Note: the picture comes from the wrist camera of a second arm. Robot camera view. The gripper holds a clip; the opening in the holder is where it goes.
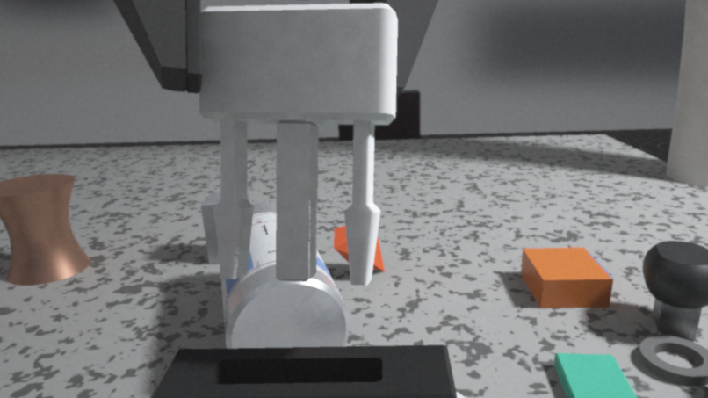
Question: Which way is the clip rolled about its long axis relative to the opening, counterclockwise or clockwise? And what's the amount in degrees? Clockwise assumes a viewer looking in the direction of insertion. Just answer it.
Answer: 7° clockwise
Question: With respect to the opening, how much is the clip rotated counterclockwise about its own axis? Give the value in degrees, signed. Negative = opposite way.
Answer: -7
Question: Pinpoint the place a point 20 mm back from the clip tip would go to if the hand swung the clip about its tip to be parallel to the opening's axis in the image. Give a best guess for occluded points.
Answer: [285, 160]
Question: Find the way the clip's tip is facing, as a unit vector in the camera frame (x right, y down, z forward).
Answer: [-0.02, 1.00, 0.08]
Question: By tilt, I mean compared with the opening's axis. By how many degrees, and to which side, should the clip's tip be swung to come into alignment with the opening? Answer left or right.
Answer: 6 degrees, right
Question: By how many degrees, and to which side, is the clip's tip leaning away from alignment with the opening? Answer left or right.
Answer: 6 degrees, left
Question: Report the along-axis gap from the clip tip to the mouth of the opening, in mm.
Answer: 12.7
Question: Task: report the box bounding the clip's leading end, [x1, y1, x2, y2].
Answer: [219, 272, 371, 285]
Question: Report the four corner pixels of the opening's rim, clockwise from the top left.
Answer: [219, 359], [382, 357], [382, 381], [208, 384]
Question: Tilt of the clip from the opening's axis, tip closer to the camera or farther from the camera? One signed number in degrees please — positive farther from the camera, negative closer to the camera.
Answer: -18
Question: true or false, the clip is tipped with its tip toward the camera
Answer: true
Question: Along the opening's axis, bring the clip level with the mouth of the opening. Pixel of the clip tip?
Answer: [302, 342]
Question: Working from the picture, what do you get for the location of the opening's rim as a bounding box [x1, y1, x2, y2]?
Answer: [208, 357, 382, 384]
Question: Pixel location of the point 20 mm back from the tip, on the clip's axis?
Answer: [297, 154]
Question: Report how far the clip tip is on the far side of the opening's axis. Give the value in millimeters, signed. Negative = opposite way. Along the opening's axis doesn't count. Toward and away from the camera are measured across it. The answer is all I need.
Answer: 7.0
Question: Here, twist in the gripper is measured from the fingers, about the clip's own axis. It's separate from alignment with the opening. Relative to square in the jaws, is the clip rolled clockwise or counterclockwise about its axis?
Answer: Clockwise
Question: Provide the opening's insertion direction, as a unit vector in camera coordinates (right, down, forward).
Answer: [0.03, 0.92, 0.40]
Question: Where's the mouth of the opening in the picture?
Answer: [297, 370]
